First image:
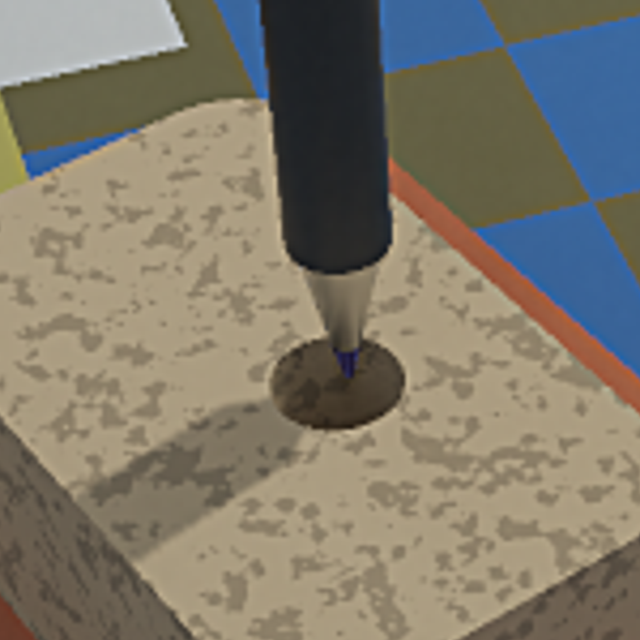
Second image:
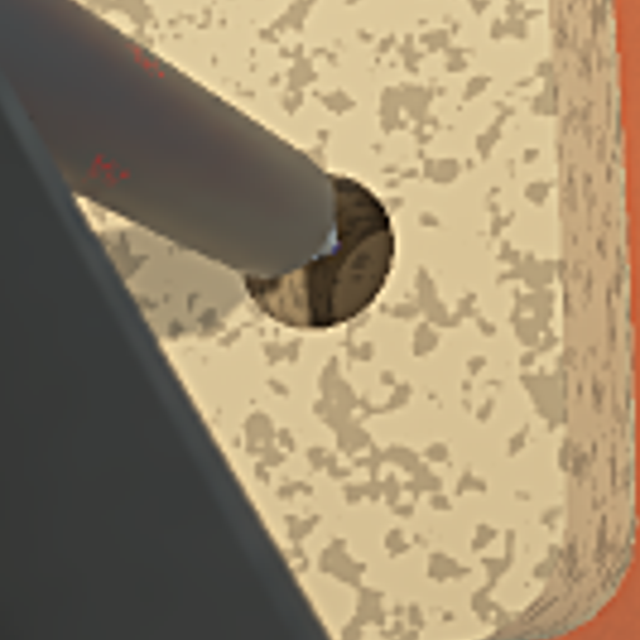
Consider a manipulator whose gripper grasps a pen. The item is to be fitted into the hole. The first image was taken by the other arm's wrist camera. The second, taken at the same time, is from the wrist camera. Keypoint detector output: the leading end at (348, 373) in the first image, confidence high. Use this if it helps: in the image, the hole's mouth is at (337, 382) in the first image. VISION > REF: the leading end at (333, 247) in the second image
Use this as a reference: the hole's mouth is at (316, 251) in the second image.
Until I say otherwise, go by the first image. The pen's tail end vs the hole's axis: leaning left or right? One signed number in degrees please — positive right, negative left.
0
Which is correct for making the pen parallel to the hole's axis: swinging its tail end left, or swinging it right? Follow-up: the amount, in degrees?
0°
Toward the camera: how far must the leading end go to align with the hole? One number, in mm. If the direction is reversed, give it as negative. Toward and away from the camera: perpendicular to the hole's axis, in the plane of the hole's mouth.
+0.9
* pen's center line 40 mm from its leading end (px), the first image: (321, 31)
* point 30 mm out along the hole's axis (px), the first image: (316, 134)
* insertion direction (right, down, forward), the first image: [0.03, 0.65, 0.76]
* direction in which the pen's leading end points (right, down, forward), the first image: [0.03, 0.65, 0.76]
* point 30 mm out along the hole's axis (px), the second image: (195, 186)
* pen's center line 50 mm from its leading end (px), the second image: (110, 121)
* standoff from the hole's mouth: 0.2 mm
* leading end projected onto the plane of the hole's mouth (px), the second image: (333, 247)
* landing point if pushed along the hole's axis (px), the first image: (348, 375)
